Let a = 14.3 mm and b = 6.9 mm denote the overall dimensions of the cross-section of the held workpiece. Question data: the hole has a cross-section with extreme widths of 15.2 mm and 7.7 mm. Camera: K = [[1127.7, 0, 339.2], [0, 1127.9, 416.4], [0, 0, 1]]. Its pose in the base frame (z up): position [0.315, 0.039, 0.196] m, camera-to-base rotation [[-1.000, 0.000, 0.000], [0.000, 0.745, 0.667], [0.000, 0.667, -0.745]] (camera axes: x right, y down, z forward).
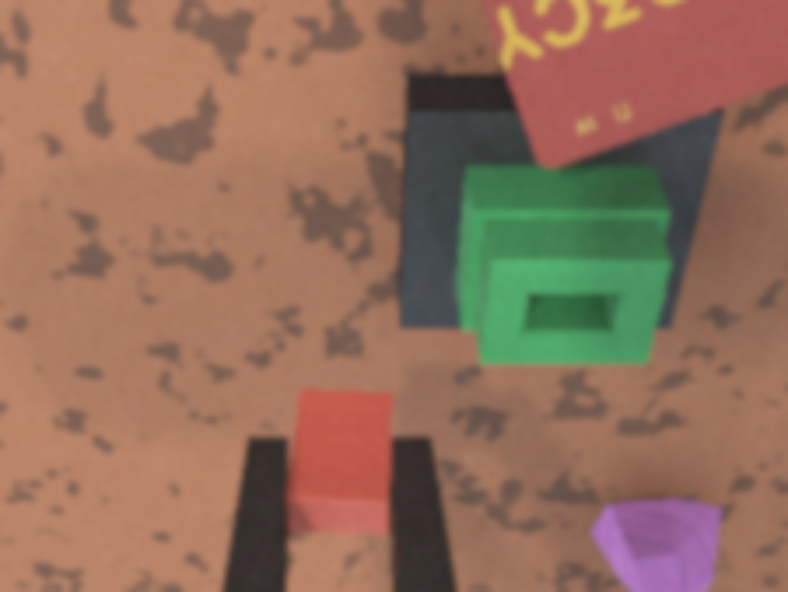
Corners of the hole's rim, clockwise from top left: x=530, y=297, x=621, y=297, x=613, y=333, x=525, y=333
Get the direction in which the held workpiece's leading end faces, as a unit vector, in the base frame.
[-0.05, 0.00, -1.00]
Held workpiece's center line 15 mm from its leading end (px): x=340, y=473
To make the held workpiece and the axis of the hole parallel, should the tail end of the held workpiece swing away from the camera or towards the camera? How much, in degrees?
1° away
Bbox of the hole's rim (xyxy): [525, 297, 621, 333]
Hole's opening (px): x=572, y=315
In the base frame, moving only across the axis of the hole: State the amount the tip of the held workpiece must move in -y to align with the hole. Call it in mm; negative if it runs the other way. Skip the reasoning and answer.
2.5
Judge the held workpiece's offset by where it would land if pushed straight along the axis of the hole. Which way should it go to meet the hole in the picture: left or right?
Right
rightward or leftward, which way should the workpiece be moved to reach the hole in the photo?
rightward
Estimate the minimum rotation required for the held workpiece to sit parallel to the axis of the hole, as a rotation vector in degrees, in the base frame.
[0, -3, 0]
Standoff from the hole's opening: 20.4 mm
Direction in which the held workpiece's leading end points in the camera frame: [0.05, -0.67, 0.74]
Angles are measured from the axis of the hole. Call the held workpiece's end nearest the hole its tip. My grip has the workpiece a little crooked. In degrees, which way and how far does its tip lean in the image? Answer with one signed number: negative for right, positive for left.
-3°
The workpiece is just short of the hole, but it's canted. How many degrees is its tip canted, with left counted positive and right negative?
-3°
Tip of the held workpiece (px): x=345, y=406
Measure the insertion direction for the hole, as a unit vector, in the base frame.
[0.00, 0.00, -1.00]
